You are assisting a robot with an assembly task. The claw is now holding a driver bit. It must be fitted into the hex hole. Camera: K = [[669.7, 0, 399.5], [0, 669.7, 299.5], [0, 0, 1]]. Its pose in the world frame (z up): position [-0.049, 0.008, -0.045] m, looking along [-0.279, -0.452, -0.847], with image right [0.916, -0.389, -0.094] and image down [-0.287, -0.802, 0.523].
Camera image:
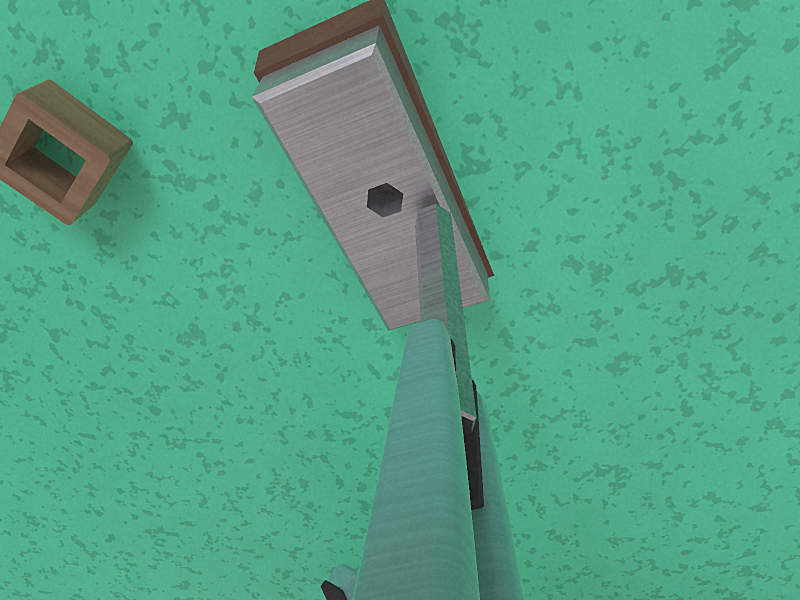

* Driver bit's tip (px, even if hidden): (432, 218)
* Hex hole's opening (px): (384, 200)
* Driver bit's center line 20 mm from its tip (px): (437, 272)
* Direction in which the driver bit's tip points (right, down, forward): [-0.02, -0.69, 0.73]
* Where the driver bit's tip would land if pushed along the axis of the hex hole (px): (432, 211)
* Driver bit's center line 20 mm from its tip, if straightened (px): (432, 266)

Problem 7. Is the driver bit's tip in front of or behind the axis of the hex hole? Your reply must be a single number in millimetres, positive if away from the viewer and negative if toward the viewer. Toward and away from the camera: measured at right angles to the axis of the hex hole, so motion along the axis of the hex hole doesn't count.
2.4

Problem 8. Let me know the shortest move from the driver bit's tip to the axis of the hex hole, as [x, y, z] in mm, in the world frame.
[-9.6, 7.3, 1.0]

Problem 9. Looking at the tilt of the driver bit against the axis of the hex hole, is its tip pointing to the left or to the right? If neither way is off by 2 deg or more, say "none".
Left

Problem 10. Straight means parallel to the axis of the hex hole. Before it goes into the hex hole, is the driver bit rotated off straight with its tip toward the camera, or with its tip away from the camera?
It's rotated with its tip toward the camera.

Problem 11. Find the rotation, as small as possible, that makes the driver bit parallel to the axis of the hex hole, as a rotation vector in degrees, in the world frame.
[-6, -1, 0]

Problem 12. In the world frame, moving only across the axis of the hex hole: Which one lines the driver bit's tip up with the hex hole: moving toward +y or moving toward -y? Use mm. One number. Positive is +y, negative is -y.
7.3

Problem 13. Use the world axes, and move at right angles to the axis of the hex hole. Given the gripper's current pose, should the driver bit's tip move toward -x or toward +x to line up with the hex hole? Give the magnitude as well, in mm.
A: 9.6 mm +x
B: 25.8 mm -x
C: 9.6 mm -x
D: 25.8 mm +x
C

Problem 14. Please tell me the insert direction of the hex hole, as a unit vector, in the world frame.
[0.00, 0.13, -0.99]

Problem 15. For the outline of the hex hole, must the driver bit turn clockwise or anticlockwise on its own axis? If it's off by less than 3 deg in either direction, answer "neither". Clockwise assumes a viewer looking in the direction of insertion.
neither

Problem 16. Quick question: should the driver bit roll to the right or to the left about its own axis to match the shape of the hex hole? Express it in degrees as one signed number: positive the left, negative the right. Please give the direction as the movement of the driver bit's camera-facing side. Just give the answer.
0
